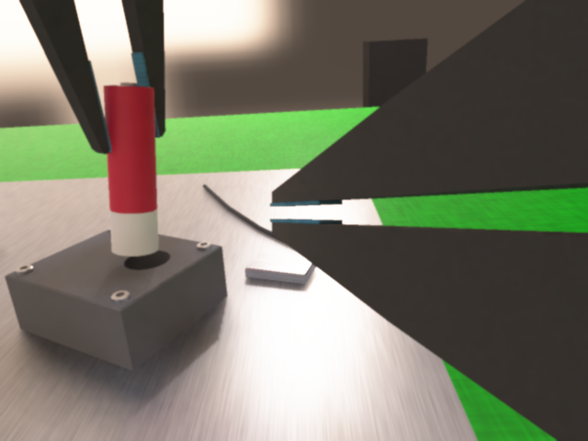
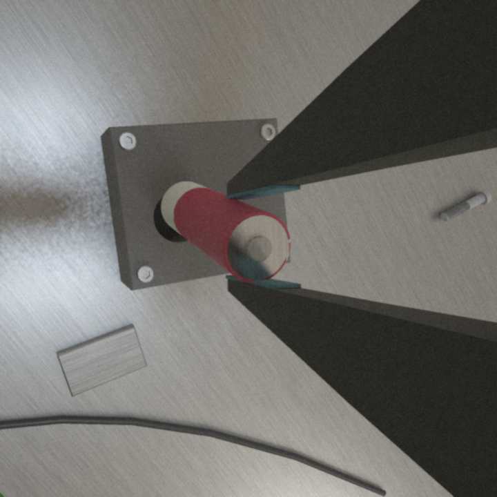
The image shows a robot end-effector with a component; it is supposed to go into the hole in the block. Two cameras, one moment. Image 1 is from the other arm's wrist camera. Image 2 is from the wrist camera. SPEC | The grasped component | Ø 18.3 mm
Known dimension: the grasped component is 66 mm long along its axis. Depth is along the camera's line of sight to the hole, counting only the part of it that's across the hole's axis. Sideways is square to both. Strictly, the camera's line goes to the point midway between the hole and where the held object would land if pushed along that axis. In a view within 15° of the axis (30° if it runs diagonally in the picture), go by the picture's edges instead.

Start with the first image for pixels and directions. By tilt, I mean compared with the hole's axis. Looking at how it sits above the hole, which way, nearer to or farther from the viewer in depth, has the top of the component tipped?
Away from the viewer

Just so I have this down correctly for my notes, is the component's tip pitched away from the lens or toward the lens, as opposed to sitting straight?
Toward

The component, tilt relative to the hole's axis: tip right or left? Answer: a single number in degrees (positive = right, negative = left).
-7

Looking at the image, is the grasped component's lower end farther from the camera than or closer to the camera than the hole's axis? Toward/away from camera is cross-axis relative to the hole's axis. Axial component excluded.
closer

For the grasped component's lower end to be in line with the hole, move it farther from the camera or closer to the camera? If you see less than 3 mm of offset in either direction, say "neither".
neither

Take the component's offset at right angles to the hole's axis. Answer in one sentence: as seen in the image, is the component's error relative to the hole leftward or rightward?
Its error is leftward.

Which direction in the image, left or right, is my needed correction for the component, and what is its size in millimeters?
Right, 4 mm
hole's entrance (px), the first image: [147, 259]
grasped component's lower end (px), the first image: [135, 250]
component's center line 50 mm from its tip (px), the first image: [130, 126]
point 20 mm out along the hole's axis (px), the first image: [139, 215]
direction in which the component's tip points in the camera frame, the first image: [-0.04, 0.97, 0.23]
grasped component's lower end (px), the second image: [185, 206]
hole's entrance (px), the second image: [178, 217]
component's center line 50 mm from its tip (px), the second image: [236, 235]
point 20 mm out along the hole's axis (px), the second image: [194, 218]
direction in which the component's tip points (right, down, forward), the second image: [-0.39, -0.23, 0.89]
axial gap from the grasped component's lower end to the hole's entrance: 6 mm
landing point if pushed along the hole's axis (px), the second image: [181, 206]
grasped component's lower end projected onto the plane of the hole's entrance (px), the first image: [137, 262]
